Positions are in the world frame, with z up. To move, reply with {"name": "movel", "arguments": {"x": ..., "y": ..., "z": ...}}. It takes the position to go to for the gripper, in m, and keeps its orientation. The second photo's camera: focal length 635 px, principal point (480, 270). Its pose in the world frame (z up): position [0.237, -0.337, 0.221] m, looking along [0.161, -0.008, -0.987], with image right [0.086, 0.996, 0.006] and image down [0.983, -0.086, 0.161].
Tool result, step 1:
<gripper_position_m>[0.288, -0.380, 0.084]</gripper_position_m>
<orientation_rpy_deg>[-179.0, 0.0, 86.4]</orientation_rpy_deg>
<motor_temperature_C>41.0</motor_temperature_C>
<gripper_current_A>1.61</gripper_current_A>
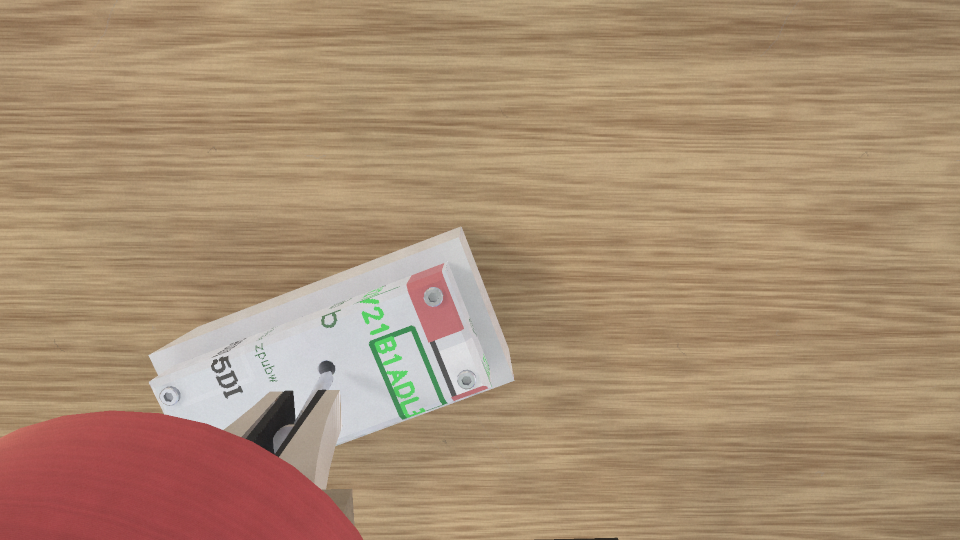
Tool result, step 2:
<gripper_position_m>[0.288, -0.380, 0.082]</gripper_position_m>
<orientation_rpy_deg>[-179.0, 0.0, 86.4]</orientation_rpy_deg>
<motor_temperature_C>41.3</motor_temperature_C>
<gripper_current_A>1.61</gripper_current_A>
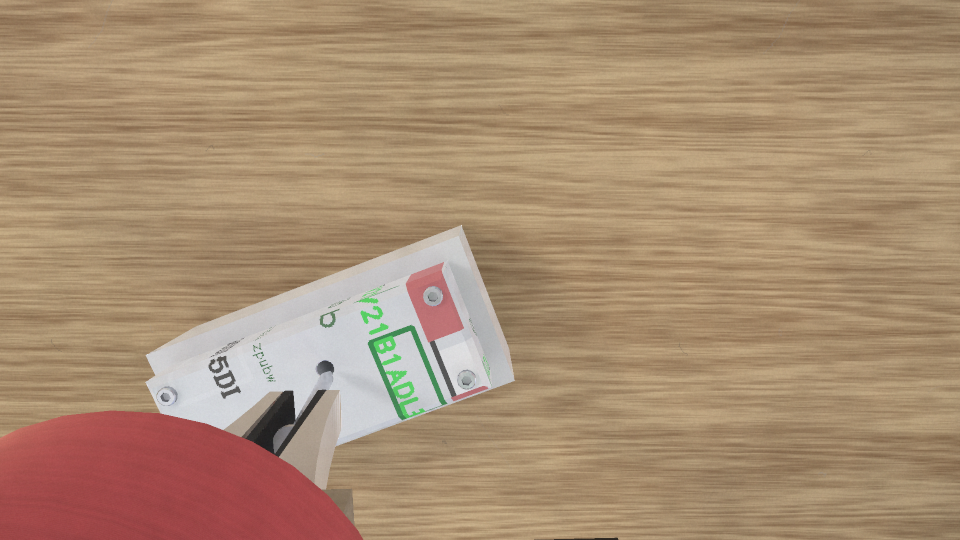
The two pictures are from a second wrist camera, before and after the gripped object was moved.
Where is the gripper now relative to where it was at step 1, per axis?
[0.000, 0.000, -0.002]

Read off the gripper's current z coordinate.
0.082 m

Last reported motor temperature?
41.3 C

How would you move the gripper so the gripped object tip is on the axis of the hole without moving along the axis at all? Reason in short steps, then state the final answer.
Now at [0.288, -0.380, 0.082]
Move by [0.000, -0.002, 0.000]
x: 0.288 + 0.000 = 0.288
y: -0.380 - 0.002 = -0.382
z: 0.082 + 0.000 = 0.082
=> {"name": "movel", "arguments": {"x": 0.288, "y": -0.382, "z": 0.082}}
